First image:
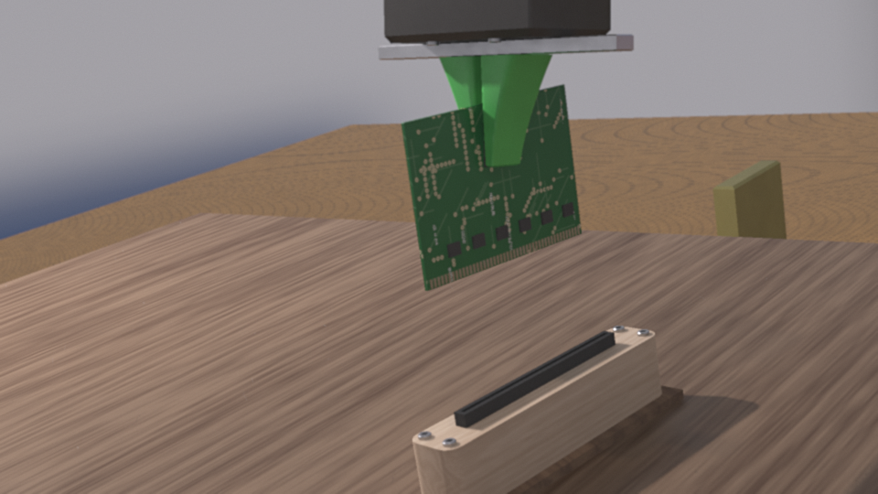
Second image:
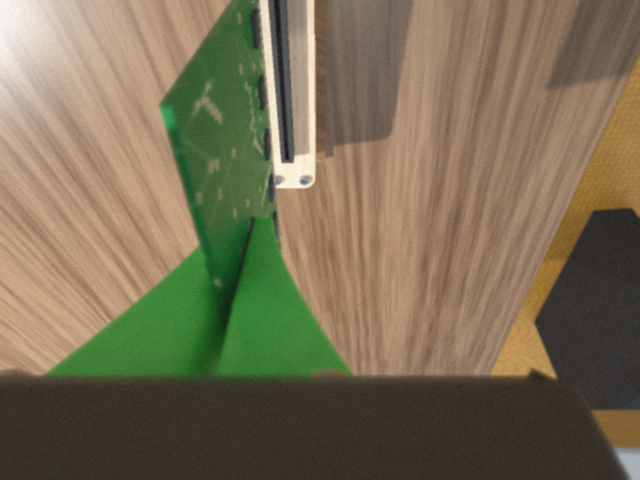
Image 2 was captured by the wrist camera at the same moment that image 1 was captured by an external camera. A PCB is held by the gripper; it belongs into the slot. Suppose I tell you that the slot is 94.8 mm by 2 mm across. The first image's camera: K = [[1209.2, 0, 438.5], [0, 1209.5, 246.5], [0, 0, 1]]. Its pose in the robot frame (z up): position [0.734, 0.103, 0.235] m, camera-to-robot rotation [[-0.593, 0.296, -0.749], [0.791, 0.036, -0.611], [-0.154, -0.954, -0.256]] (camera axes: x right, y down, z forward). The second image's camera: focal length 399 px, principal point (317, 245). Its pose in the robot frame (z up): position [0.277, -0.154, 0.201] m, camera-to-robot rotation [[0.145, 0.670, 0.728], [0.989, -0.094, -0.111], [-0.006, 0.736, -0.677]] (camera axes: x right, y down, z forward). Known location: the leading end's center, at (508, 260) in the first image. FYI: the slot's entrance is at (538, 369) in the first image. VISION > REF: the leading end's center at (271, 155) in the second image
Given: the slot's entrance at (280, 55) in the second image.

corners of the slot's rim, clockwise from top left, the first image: (464, 409), (601, 334), (605, 334), (467, 410)
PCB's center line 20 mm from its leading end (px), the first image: (502, 213)
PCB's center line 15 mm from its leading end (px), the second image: (265, 184)
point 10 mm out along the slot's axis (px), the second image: (278, 66)
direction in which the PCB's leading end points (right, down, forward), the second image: [0.03, -0.70, 0.71]
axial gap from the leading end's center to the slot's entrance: 52.0 mm
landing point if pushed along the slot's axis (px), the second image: (282, 78)
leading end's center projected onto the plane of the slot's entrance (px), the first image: (525, 377)
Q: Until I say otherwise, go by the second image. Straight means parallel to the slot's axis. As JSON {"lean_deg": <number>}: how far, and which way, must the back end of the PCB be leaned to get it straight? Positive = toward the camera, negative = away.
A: {"lean_deg": -2}
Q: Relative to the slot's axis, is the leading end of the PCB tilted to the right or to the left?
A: right
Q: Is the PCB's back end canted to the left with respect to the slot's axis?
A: yes
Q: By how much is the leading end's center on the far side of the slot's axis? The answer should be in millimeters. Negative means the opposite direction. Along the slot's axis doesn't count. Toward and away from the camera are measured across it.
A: 8.6
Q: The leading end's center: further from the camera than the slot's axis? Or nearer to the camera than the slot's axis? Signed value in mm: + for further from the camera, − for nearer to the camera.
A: 8.6
